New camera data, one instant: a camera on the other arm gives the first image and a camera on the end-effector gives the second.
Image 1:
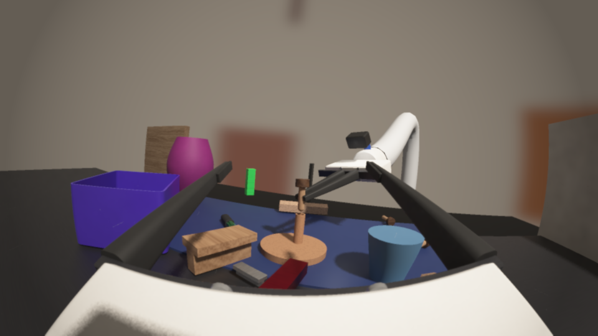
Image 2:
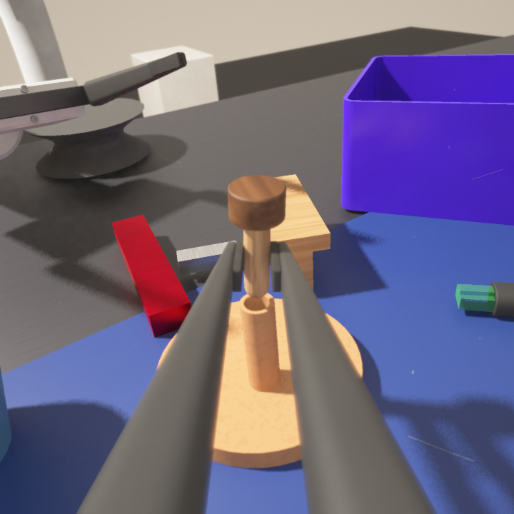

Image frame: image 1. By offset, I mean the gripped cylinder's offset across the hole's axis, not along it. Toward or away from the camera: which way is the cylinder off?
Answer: Away from the camera
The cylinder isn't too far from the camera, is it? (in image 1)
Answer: Yes, it is.
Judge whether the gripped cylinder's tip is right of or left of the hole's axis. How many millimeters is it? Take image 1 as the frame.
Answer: right, 0.2 mm
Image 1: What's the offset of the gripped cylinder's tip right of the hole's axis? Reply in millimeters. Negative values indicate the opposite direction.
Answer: 0.2
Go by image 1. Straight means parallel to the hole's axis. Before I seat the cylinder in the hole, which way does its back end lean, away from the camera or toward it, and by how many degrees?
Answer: Away from the camera, by 3.9 degrees.
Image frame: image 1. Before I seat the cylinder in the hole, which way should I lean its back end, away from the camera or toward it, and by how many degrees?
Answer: Toward the camera, by 3.9 degrees.
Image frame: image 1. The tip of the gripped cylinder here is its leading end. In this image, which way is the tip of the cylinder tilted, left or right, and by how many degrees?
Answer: Right, 2.6 degrees
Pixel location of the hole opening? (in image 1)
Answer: [300, 214]
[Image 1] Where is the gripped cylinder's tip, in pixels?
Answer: [300, 211]
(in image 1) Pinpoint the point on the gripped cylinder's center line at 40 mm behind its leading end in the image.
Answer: [302, 180]
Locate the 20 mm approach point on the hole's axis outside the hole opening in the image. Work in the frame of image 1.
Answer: [301, 199]
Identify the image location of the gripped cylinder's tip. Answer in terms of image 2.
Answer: [257, 295]
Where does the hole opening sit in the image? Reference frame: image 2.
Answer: [256, 302]
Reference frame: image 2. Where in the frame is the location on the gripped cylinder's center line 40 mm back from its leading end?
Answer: [257, 192]
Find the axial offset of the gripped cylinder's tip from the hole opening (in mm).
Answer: 3.7 mm
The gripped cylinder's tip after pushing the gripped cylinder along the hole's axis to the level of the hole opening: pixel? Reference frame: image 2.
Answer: [257, 303]
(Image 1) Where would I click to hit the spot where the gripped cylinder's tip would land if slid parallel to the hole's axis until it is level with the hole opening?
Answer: [300, 214]
